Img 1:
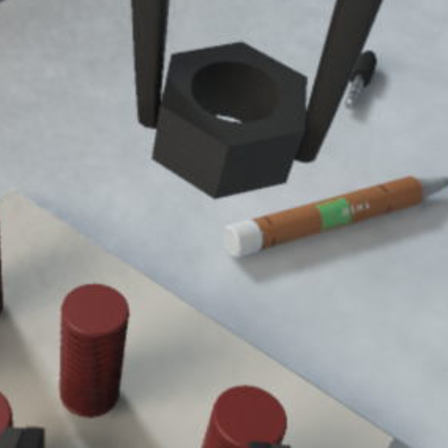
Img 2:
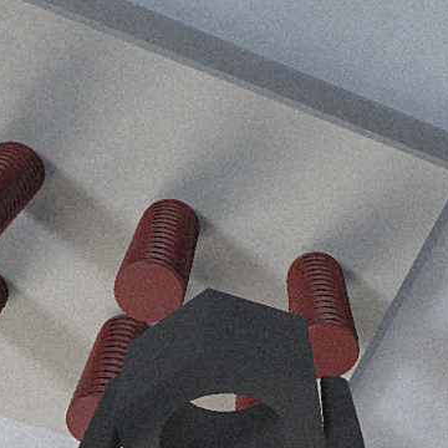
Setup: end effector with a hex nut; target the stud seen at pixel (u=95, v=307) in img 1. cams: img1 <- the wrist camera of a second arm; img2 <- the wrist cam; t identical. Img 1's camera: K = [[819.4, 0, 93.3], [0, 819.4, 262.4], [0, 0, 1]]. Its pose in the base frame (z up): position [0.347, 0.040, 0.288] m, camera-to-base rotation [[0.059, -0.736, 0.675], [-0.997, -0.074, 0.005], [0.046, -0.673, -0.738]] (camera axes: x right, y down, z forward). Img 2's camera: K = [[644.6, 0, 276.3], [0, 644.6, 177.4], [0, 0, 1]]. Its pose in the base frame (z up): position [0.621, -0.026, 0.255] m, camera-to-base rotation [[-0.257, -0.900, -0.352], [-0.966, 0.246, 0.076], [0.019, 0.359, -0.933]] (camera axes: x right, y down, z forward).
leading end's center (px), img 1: [221, 145]
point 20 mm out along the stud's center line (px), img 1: [98, 268]
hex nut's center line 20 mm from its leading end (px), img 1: [235, 91]
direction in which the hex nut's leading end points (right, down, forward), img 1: [-0.06, 0.61, 0.79]
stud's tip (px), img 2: [149, 293]
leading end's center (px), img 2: [225, 369]
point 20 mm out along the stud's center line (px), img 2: [137, 328]
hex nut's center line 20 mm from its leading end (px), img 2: [224, 441]
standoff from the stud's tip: 65 mm
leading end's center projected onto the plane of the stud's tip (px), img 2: [237, 238]
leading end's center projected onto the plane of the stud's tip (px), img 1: [191, 289]
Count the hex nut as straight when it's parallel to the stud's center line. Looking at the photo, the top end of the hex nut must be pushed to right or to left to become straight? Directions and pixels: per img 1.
left
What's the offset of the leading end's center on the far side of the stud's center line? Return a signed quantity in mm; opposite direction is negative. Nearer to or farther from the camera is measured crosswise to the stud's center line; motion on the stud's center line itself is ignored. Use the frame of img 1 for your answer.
+14
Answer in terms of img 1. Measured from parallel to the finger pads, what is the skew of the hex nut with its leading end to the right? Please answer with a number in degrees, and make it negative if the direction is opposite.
-3.4
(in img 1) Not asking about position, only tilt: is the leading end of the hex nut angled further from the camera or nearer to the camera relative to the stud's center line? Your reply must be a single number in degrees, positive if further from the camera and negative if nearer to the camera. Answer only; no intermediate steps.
+4.5
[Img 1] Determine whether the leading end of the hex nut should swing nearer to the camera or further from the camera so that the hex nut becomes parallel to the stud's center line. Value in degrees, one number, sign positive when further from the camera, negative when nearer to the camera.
-4.5
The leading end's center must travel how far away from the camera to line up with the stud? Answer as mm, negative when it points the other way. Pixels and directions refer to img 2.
+26
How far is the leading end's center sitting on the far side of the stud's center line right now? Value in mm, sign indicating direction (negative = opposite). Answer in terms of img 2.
-26
